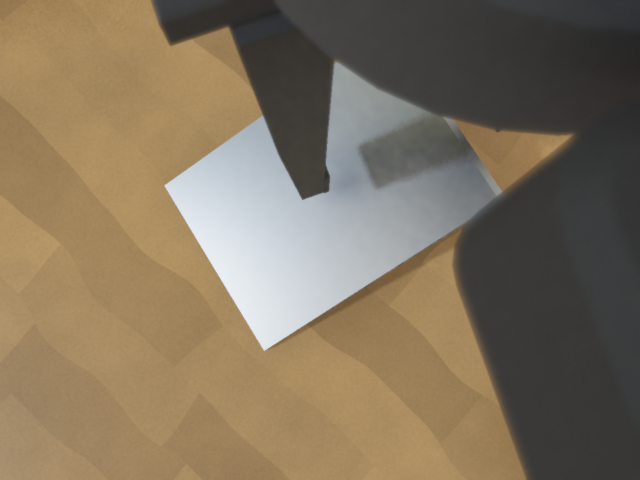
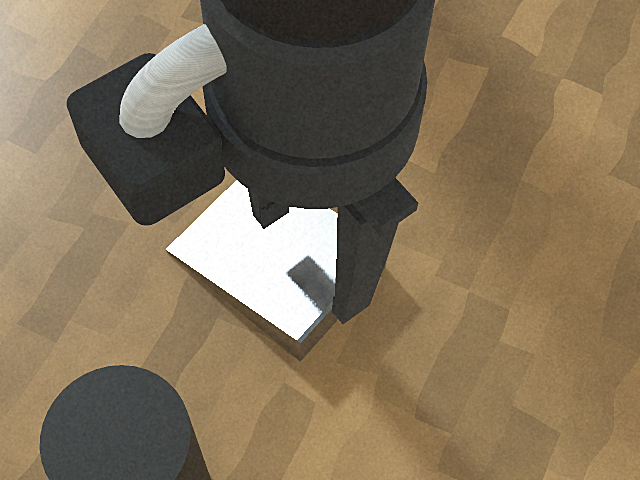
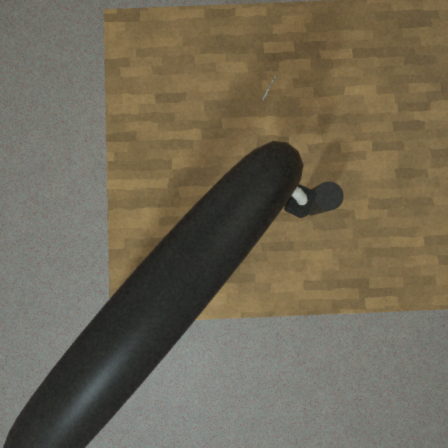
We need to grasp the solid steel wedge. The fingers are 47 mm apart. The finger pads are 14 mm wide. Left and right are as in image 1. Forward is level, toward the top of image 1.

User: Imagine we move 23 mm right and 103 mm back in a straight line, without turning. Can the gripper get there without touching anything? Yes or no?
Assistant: No
